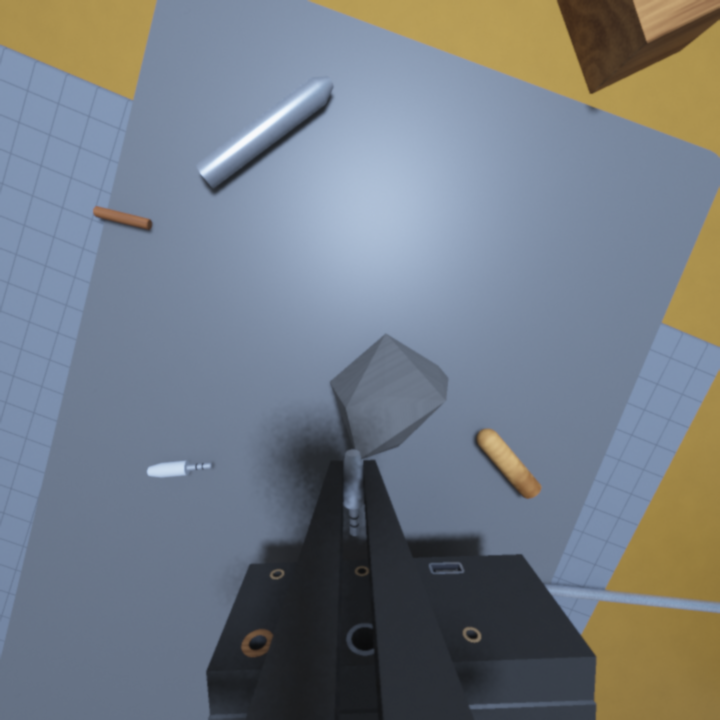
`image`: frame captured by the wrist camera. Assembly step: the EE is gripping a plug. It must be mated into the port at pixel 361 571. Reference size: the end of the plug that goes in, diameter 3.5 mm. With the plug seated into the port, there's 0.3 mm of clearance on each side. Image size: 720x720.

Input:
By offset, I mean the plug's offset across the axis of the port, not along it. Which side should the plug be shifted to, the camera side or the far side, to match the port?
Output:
The far side, 13.6 mm.
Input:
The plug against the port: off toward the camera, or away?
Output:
toward the camera
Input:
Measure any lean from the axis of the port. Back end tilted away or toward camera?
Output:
toward
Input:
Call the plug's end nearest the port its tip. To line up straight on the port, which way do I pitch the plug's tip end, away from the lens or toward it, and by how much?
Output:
Toward the lens, 7°
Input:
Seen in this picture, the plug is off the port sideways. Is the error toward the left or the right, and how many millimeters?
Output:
Toward the left, 2.5 mm
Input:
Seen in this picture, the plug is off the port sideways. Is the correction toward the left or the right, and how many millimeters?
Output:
Toward the right, 2.5 mm
